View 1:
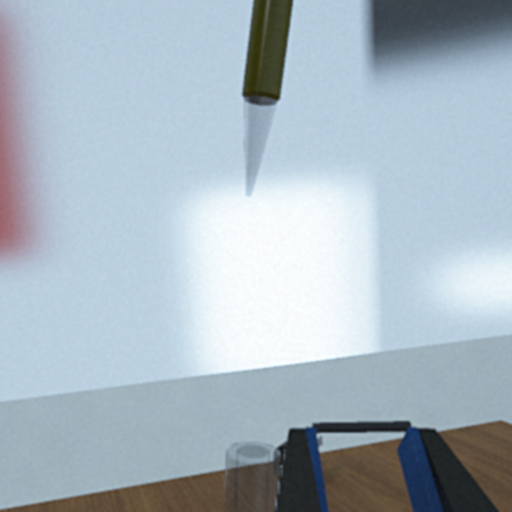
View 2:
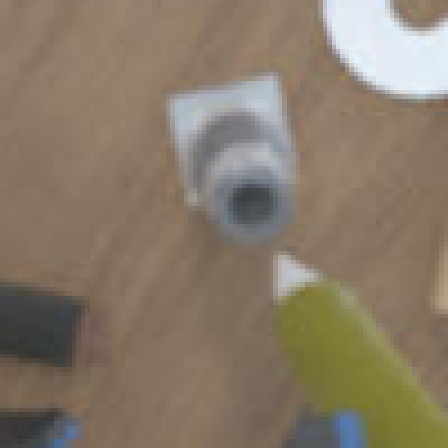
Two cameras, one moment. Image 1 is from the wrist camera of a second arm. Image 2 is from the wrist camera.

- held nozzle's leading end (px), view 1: x=248, y=197
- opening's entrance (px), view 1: x=253, y=451
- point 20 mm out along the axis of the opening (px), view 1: x=255, y=380
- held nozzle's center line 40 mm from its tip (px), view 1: x=269, y=27
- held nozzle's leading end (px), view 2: x=281, y=262
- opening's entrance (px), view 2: x=252, y=205
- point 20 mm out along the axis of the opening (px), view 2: x=258, y=226
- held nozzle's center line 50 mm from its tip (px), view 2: x=374, y=415
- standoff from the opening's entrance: 67.2 mm
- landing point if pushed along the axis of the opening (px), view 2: x=252, y=180
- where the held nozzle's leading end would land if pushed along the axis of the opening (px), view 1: x=240, y=446

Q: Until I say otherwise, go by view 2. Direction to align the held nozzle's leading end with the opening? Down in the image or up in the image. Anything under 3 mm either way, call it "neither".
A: down

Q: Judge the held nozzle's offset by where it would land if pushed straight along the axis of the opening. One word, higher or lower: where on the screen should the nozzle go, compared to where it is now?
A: lower

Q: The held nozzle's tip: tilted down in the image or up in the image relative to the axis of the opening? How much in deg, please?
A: up, 3°

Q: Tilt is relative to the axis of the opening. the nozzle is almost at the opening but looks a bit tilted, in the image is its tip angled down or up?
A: its tip is angled up.

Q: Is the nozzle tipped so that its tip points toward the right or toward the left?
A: Its tip points toward the left.

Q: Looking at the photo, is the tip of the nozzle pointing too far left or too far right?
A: It's pointing too far left.

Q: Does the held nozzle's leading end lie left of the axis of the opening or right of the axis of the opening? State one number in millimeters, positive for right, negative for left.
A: 0.0
